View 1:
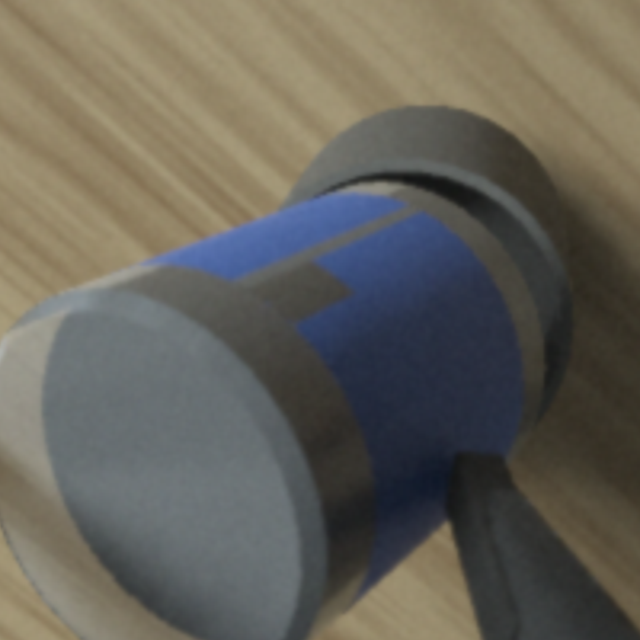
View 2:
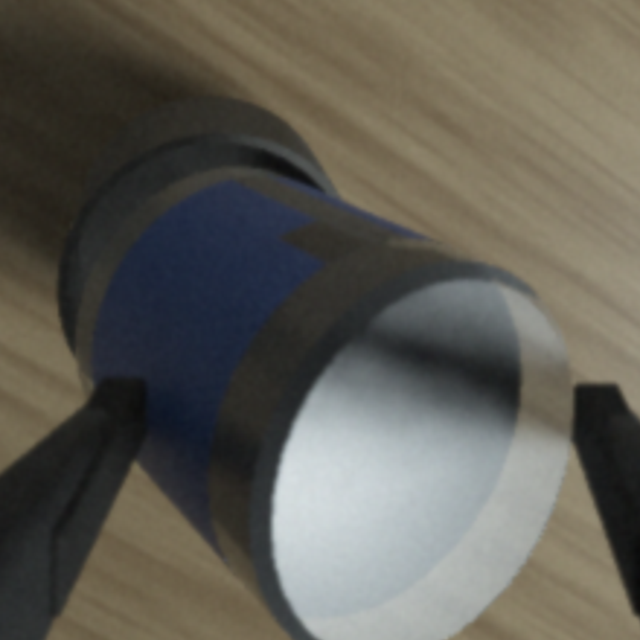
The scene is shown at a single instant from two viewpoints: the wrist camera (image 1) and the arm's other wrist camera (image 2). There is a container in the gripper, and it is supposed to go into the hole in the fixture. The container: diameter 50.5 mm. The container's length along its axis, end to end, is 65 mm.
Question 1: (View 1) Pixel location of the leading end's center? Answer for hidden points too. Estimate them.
(395, 350)

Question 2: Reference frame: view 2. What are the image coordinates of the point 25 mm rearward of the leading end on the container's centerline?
(284, 356)

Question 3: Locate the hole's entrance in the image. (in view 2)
(214, 281)

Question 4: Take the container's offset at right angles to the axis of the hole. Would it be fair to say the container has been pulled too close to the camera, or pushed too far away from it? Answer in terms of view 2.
pushed

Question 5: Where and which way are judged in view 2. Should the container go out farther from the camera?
No

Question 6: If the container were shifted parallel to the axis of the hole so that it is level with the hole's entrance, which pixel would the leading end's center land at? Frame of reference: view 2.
(213, 288)

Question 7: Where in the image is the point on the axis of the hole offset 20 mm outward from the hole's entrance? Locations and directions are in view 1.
(387, 382)

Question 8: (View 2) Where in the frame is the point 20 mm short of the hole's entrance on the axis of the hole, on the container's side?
(219, 320)

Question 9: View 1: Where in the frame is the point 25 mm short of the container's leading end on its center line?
(311, 401)

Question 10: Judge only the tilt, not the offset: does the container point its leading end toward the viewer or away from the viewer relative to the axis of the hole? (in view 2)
toward

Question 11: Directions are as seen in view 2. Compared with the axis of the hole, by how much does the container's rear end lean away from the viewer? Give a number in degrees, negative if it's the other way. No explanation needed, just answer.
3

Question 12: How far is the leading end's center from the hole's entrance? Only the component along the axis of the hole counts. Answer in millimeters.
10 mm

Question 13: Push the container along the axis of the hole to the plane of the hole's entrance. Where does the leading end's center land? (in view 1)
(401, 327)

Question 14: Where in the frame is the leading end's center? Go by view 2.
(216, 308)

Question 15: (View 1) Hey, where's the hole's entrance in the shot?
(400, 334)

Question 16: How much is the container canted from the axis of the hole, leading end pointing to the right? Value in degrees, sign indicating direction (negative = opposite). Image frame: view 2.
-22

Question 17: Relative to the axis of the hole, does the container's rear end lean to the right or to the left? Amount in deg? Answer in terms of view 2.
22 degrees right

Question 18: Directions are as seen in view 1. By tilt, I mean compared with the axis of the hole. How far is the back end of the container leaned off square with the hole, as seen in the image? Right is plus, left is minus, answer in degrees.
-22°

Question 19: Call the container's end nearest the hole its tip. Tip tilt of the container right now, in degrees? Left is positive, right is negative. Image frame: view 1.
-22°
